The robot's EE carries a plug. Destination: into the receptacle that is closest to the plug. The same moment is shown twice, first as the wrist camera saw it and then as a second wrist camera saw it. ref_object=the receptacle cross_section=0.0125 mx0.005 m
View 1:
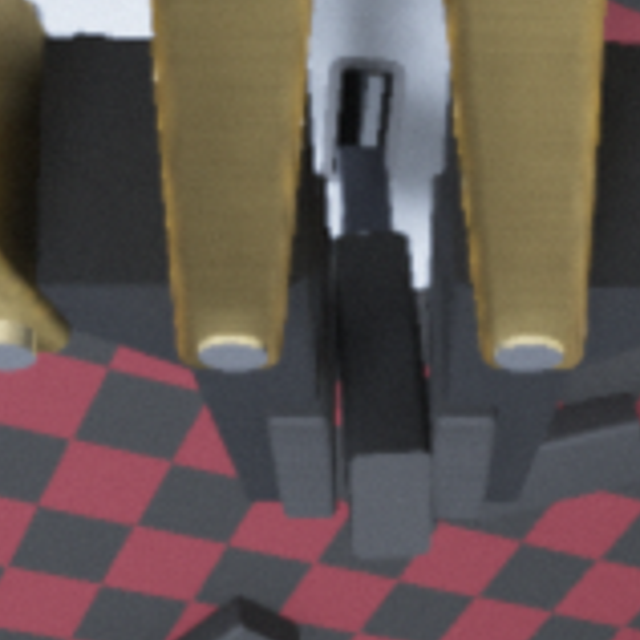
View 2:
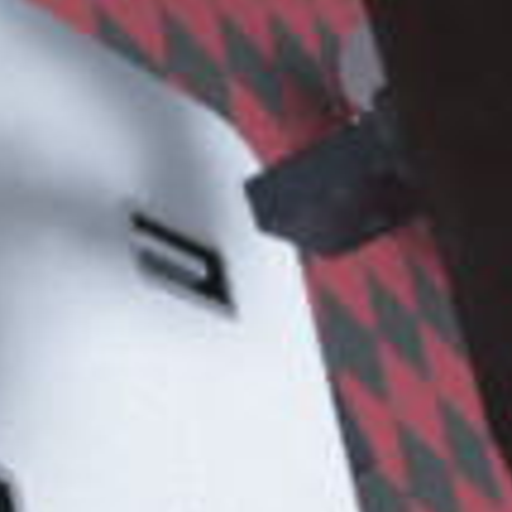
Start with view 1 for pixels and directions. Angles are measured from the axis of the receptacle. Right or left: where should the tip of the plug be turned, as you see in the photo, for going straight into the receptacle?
right

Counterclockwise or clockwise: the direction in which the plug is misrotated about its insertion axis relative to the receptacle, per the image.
counterclockwise

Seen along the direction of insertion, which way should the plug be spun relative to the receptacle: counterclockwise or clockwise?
It should be spun clockwise.

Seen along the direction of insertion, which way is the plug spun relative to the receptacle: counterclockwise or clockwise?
It's spun counterclockwise.

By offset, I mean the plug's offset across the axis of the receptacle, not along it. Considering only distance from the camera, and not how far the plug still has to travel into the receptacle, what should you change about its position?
Move it closer to the camera
